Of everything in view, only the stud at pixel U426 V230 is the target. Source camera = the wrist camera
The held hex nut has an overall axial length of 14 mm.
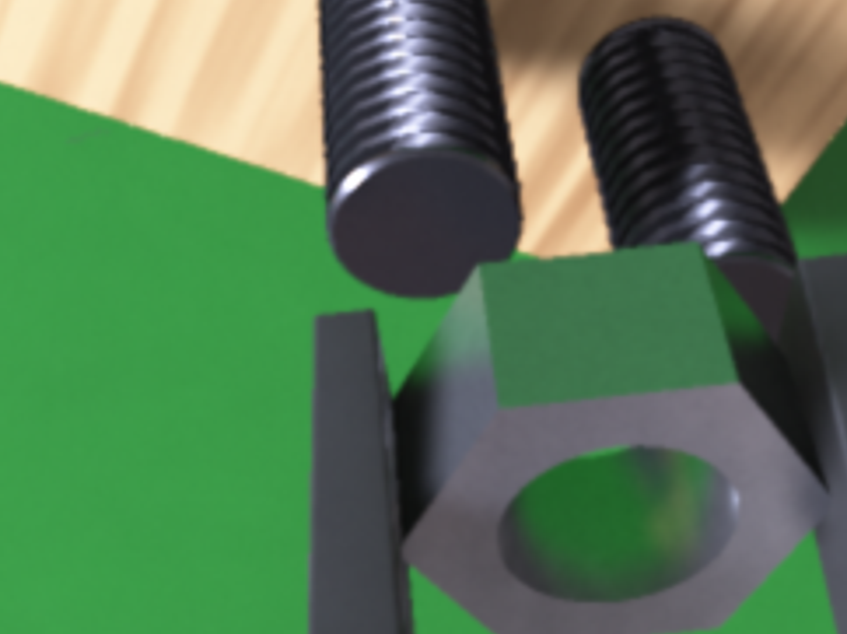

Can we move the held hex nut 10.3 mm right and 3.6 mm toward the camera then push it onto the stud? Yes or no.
No. That move goes the wrong way. Shift the held hex nut 10.3 mm left and 3.6 mm toward the camera. Then push it straight on.

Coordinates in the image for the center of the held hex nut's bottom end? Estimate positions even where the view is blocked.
(589, 382)

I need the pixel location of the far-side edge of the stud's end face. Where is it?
(439, 297)

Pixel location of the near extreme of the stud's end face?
(412, 157)

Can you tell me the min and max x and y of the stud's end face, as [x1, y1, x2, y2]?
[332, 156, 518, 299]

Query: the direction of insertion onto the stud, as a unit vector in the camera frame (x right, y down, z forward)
[-0.12, -0.69, 0.71]

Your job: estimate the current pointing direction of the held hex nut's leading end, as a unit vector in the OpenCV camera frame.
[-0.12, -0.69, 0.71]

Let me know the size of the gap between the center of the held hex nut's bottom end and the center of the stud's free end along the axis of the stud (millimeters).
15.3

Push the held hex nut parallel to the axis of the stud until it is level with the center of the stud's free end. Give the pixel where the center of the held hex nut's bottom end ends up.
(562, 244)
